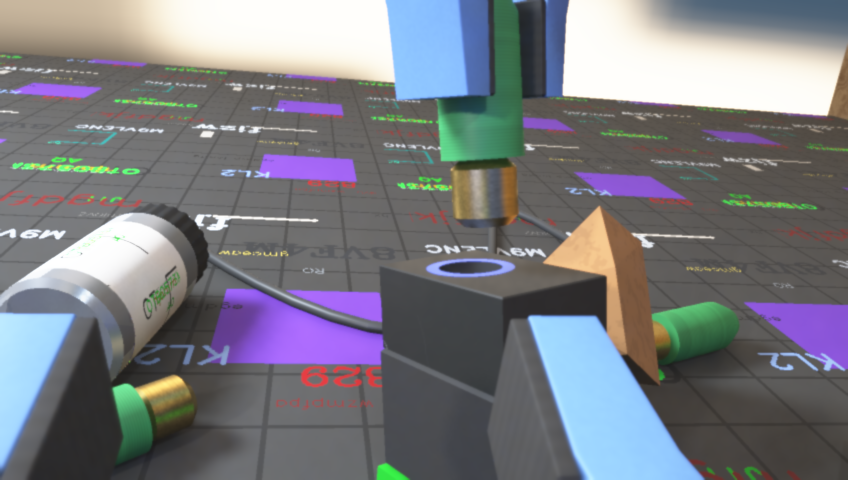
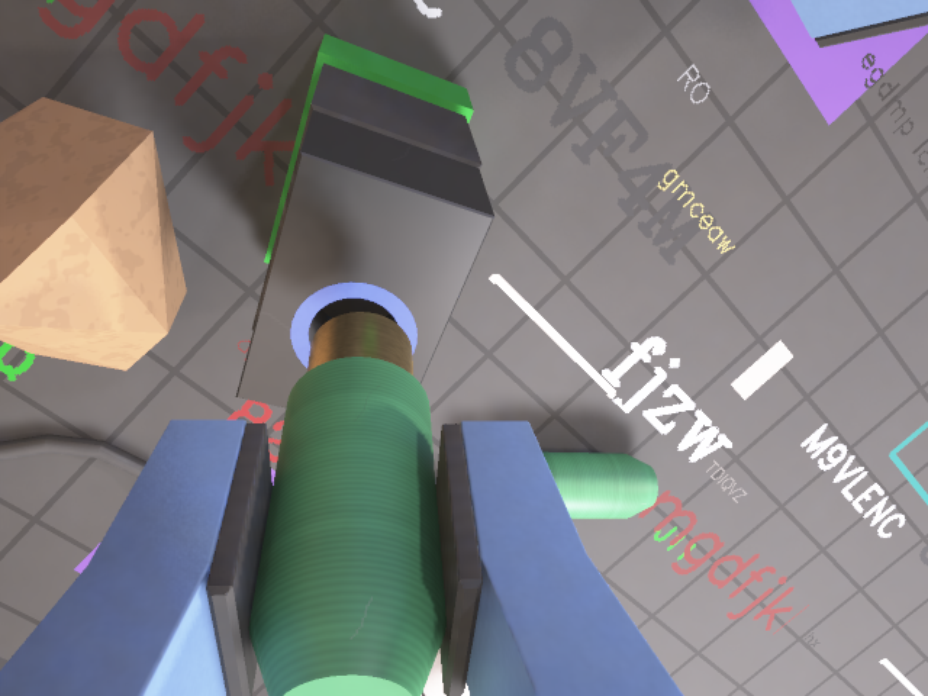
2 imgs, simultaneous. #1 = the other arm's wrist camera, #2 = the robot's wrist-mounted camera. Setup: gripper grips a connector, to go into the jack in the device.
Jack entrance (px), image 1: (470, 267)
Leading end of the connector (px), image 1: (486, 224)
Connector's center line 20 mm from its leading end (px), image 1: (481, 129)
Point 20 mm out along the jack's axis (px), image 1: (468, 176)
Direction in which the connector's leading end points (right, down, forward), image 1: [0.07, 0.99, 0.13]
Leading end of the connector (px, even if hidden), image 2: (362, 344)
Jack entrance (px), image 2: (354, 336)
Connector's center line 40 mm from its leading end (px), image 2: (350, 602)
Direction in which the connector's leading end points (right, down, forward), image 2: [-0.09, -0.60, 0.79]
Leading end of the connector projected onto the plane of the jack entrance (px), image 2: (363, 307)
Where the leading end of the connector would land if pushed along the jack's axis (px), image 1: (487, 270)

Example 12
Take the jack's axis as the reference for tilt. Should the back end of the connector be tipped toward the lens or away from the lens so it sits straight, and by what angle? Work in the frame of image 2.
Toward the lens, 2°

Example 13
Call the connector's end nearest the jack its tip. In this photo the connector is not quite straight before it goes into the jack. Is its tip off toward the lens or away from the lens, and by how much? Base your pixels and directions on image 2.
Toward the lens, 2°

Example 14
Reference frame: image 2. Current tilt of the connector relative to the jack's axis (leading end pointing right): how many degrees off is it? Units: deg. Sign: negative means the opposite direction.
0

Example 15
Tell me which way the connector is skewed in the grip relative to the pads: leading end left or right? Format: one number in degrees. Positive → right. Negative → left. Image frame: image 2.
0

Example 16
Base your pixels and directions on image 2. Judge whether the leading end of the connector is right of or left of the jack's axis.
Right

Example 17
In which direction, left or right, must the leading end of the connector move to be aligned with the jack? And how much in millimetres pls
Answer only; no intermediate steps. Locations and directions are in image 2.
Left, 1.1 mm

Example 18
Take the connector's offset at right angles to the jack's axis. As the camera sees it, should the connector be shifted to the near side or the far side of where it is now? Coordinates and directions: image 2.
the far side

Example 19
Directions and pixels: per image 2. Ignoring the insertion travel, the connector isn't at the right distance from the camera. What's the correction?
Move it farther from the camera.

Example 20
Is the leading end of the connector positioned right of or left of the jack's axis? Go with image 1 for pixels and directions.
Right
